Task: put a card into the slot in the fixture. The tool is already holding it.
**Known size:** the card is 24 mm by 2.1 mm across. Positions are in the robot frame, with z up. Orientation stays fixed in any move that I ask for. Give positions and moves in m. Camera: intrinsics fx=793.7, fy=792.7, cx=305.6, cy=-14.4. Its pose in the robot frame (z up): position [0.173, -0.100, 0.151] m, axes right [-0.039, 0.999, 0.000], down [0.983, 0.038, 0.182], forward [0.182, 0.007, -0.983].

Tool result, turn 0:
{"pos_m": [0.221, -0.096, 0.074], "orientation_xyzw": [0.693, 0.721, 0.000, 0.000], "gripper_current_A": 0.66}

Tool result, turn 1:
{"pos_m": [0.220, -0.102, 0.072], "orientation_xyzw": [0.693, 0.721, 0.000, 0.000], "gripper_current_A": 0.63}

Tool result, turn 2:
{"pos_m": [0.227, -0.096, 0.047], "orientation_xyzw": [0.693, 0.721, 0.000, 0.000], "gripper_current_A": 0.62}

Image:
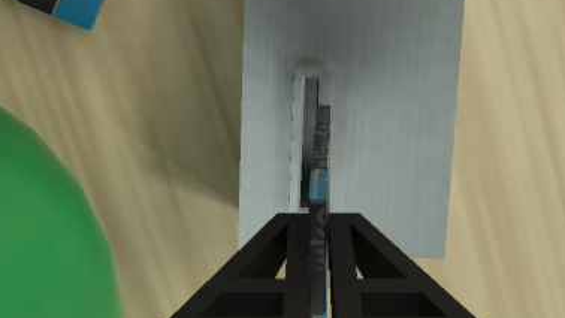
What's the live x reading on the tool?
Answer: 0.227 m

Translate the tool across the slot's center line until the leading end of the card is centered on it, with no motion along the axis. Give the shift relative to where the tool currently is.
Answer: [0.000, -0.002, 0.000]
